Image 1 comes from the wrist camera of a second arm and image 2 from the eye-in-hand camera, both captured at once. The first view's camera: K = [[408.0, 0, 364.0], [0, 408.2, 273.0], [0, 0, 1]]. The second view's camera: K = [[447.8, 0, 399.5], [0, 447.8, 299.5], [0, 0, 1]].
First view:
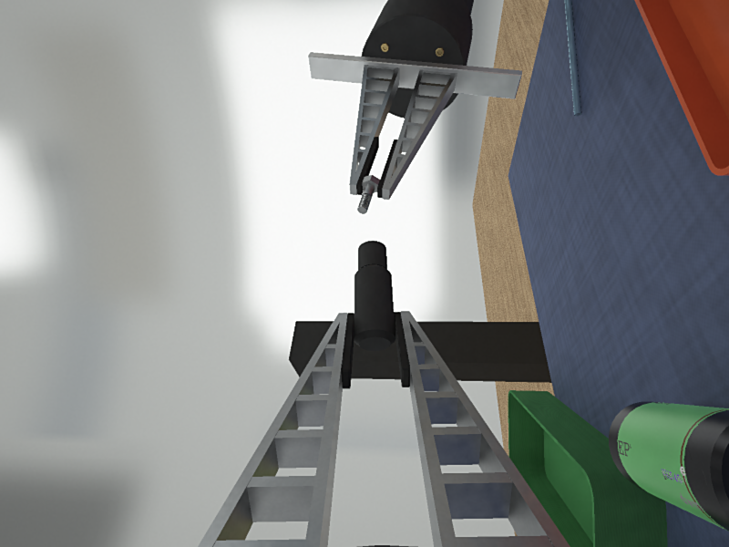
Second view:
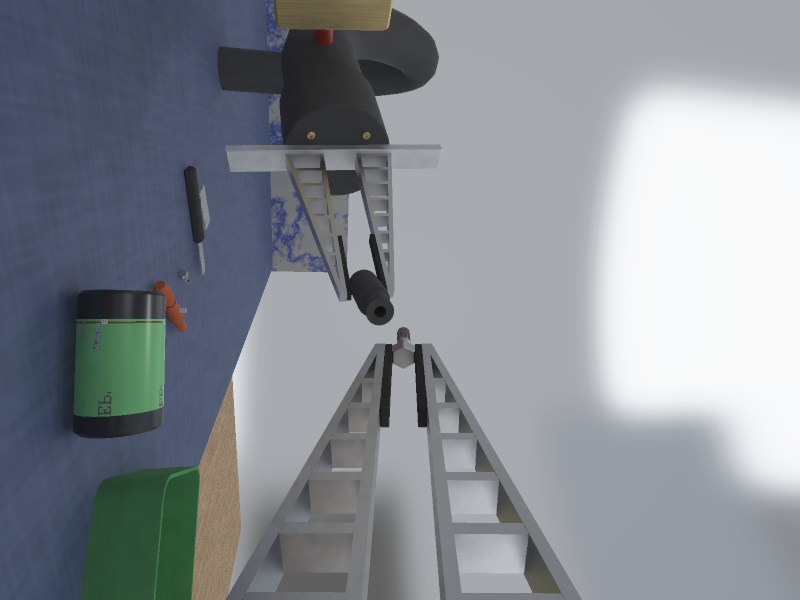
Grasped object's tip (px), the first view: [362, 210]
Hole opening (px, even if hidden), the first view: [372, 249]
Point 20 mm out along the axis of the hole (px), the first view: [371, 215]
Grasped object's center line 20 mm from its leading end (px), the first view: [372, 182]
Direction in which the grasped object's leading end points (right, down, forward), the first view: [-0.24, 0.78, -0.57]
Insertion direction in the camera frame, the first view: [0.01, 0.81, -0.59]
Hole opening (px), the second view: [380, 312]
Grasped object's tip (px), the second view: [403, 332]
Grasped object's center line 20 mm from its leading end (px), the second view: [403, 356]
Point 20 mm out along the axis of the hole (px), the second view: [390, 329]
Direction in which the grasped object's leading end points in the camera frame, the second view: [0.01, -0.34, 0.94]
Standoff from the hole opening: 23.6 mm
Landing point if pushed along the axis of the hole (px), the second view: [389, 311]
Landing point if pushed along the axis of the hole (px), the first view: [362, 250]
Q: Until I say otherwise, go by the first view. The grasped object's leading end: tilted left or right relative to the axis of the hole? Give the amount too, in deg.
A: Left, 15°
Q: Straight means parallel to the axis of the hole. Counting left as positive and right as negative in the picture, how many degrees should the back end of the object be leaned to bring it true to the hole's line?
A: 15°
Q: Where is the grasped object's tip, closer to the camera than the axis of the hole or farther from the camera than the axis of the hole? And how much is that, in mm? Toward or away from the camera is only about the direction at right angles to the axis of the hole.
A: Farther, 0.3 mm
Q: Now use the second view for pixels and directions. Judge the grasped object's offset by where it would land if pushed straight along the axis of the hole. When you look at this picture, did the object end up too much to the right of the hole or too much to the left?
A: right
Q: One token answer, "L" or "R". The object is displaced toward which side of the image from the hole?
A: R
